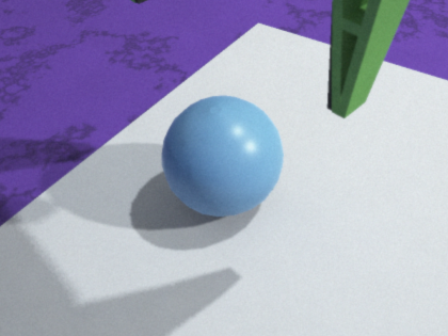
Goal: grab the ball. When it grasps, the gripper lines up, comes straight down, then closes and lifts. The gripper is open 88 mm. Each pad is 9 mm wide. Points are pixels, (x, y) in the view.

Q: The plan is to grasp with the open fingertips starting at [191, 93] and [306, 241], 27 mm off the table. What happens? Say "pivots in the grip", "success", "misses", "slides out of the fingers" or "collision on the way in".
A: success
